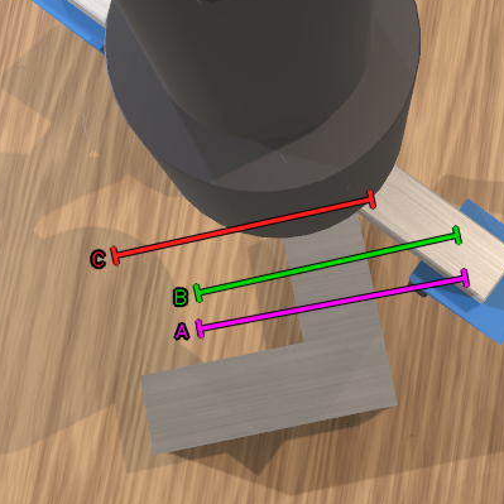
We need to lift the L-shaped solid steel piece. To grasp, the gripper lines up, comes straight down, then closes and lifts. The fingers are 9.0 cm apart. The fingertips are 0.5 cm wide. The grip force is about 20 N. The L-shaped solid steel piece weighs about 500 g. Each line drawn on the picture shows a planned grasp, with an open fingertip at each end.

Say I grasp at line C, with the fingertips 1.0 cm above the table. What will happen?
A finger catches its edge, and pushes it aside.
